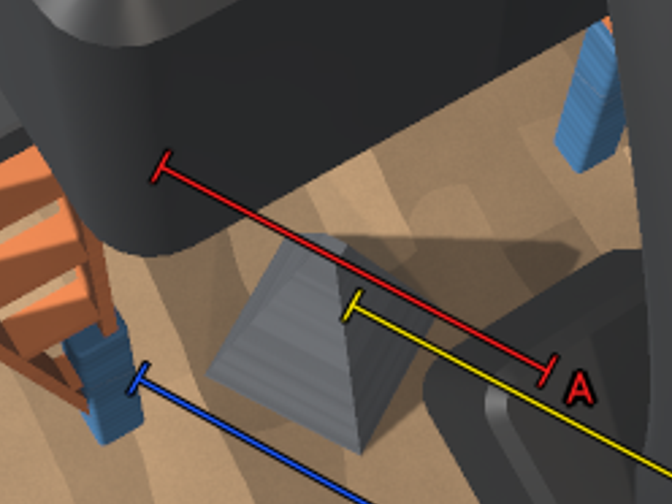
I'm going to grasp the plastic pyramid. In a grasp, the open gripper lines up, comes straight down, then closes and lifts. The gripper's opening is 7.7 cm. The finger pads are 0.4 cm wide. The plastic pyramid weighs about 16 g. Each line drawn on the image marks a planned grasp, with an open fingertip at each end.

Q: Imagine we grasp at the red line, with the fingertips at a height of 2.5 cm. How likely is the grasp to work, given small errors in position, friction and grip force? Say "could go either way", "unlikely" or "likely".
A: likely
